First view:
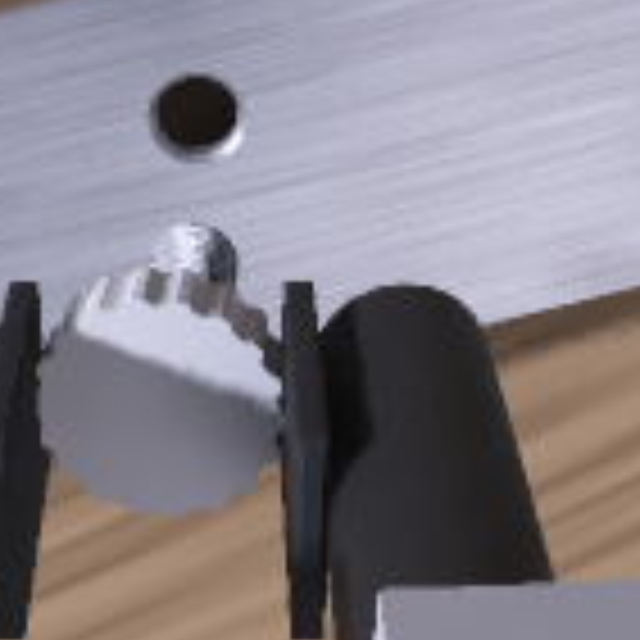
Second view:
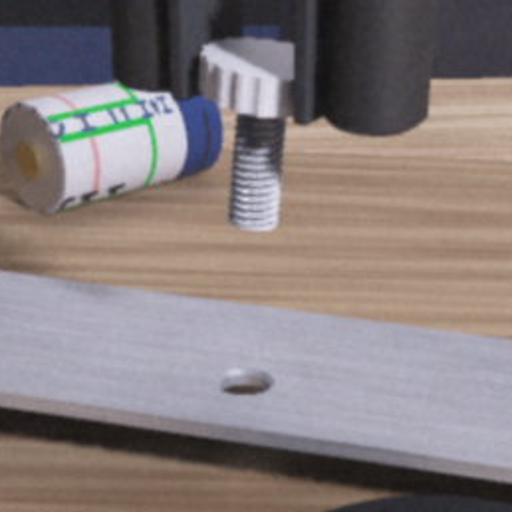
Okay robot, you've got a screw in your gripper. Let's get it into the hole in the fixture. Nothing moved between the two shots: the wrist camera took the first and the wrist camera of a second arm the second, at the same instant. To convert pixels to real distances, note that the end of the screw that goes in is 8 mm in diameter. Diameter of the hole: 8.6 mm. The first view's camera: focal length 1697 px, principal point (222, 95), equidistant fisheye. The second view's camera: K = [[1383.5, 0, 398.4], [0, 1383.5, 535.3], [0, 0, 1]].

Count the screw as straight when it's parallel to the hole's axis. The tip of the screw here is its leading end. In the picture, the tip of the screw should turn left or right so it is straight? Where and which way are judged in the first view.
left
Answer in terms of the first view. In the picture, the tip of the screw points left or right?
right
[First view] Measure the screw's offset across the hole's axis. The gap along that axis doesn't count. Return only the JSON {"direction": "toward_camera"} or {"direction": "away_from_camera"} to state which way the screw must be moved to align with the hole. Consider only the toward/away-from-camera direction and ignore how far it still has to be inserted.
{"direction": "toward_camera"}
